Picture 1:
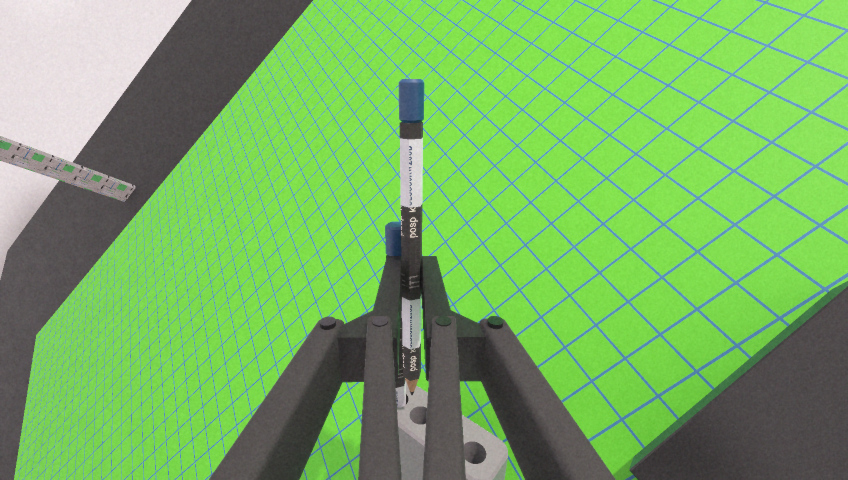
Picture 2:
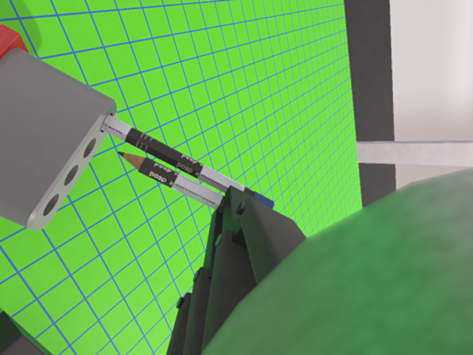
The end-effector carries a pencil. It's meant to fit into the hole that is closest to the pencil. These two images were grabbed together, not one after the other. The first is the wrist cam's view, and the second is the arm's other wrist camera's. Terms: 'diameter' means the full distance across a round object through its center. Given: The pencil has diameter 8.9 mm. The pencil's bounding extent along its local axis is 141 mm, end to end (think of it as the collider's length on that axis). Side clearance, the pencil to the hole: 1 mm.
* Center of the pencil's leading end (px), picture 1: [412, 394]
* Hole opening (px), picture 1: [420, 415]
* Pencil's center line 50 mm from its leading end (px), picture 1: [411, 306]
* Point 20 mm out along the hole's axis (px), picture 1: [421, 383]
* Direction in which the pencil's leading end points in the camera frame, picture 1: [0.00, 0.93, 0.37]
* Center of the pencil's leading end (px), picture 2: [117, 151]
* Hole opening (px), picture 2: [89, 147]
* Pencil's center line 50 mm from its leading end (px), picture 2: [209, 197]
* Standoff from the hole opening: 12.2 mm
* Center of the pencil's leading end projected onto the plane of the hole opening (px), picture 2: [93, 139]
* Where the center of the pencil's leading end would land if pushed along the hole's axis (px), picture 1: [411, 413]
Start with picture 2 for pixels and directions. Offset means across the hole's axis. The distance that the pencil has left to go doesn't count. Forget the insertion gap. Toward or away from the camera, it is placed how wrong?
Too much toward the camera
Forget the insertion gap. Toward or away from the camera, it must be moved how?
Away from the camera
